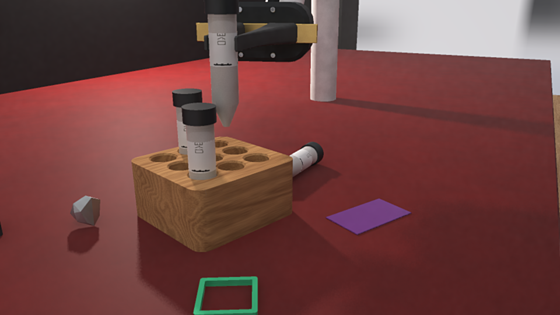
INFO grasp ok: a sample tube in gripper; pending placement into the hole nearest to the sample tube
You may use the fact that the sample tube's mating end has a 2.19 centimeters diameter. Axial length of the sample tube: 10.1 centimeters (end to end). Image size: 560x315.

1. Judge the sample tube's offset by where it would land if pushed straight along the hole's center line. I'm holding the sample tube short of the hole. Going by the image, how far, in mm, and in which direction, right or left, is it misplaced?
2.6 mm, left
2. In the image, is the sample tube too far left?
Yes
